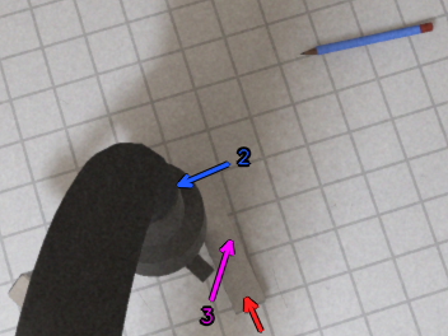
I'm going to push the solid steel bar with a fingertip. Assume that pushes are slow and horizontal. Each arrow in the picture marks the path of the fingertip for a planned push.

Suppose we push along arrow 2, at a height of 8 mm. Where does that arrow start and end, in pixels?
From [227, 164] to [179, 184]

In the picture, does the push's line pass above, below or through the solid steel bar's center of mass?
Above it

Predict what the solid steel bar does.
It slides, and turns counterclockwise by about 25° (seen from above).
